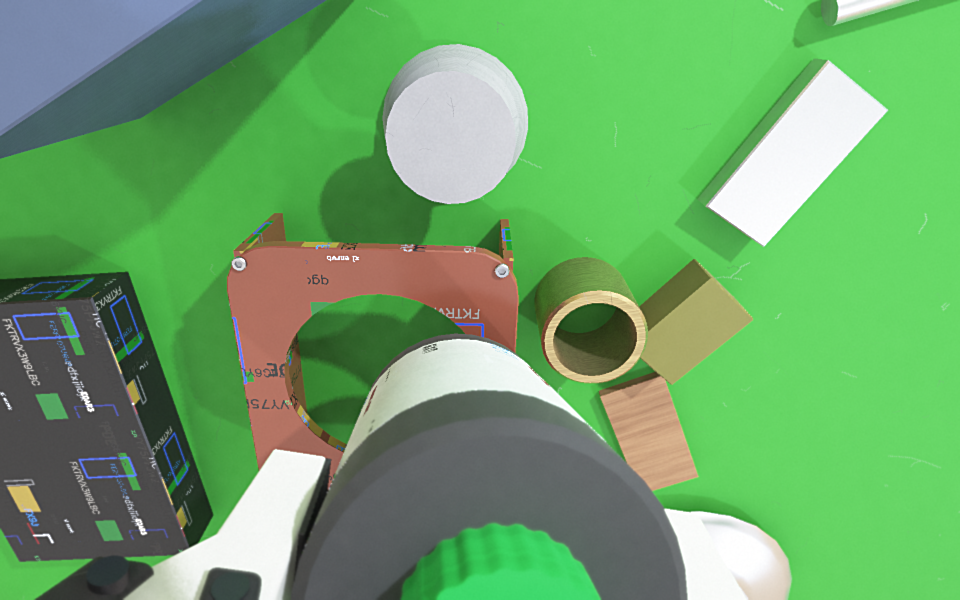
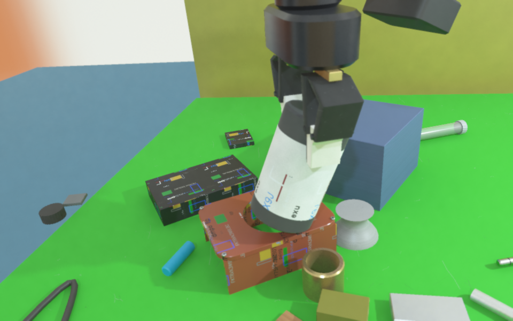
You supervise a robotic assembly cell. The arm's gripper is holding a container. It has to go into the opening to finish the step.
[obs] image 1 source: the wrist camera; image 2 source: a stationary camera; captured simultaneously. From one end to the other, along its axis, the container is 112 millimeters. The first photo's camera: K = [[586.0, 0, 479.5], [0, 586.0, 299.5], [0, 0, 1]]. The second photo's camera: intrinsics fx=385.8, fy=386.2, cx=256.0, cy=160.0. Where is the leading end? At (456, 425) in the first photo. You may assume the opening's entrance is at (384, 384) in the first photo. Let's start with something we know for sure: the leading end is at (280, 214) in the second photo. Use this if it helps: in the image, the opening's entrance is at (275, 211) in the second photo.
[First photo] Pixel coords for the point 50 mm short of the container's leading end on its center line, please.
(469, 487)

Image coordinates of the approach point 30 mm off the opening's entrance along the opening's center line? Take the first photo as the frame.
(368, 444)

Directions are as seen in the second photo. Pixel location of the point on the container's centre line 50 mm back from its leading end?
(299, 166)

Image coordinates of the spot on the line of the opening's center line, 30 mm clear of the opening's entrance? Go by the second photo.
(273, 185)

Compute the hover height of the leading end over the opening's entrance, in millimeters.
13.7 mm

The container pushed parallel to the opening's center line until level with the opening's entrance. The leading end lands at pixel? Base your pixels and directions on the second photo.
(281, 226)

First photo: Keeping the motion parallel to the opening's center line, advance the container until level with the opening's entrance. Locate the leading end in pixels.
(458, 399)

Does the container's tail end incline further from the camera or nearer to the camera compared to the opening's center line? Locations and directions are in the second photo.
further

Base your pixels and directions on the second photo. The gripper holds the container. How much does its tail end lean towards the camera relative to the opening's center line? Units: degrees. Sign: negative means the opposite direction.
-3

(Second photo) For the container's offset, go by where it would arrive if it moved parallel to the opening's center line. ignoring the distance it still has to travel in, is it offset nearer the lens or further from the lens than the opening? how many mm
nearer the lens, 24.3 mm

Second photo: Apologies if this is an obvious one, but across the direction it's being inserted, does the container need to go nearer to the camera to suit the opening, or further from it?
further

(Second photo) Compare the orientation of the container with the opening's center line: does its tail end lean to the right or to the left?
right

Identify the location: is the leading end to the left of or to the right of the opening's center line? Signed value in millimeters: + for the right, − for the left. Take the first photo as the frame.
24.6

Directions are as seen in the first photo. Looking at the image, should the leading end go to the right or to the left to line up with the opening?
left
